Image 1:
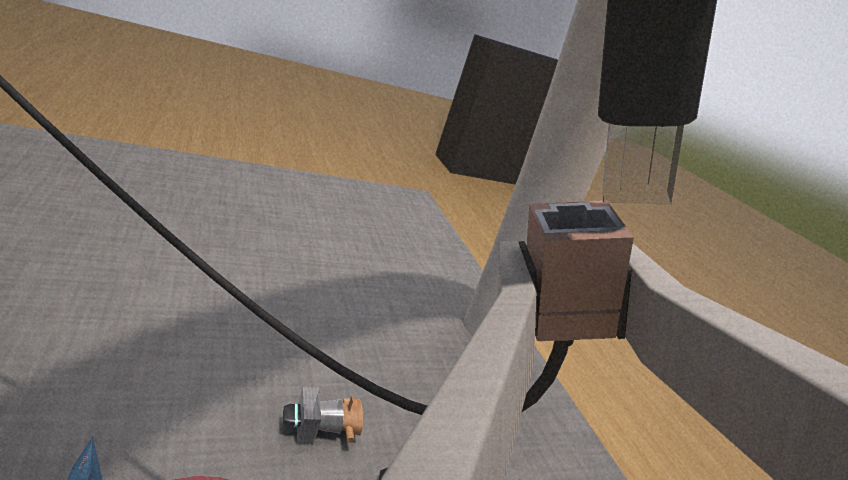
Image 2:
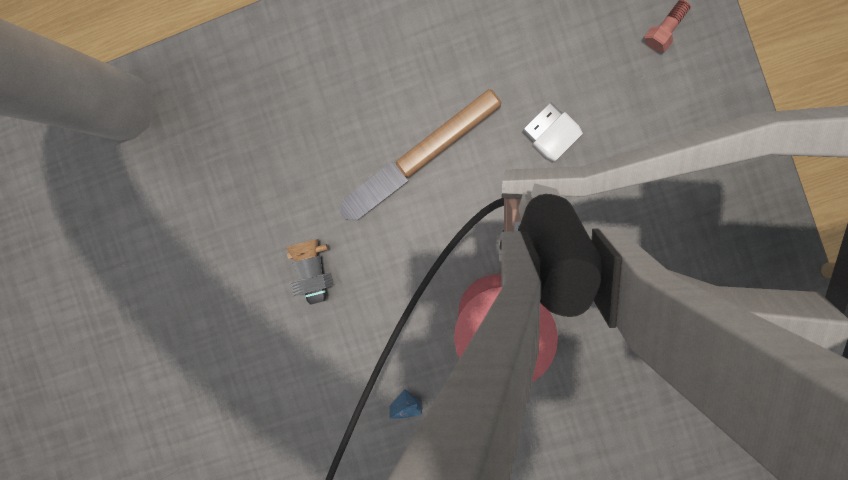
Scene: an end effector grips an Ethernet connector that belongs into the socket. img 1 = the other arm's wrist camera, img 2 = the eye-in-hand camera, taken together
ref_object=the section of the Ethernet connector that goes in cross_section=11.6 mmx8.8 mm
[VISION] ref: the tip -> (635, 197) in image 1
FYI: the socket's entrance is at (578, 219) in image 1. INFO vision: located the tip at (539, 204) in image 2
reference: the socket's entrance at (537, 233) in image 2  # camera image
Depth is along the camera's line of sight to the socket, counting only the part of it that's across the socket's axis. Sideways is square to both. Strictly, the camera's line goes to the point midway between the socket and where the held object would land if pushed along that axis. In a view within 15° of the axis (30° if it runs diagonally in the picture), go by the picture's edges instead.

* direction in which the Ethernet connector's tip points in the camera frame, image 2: [0.09, -0.38, 0.92]
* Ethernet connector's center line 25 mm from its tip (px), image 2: (551, 236)
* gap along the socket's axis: 4 mm
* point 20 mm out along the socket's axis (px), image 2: (550, 259)
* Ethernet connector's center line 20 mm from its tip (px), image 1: (649, 88)
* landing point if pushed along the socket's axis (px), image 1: (631, 215)
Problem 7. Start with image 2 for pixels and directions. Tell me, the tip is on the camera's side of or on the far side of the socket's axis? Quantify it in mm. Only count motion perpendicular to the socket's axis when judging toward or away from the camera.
9 mm to the camera's side
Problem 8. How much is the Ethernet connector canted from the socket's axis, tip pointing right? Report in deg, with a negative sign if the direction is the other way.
3
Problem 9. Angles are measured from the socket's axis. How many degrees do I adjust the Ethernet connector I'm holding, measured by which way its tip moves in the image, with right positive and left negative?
-3°
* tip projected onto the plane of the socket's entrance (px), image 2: (536, 200)
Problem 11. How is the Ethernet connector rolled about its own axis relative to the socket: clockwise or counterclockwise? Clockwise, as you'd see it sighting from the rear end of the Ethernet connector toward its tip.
clockwise
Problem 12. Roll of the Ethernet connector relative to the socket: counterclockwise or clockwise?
clockwise
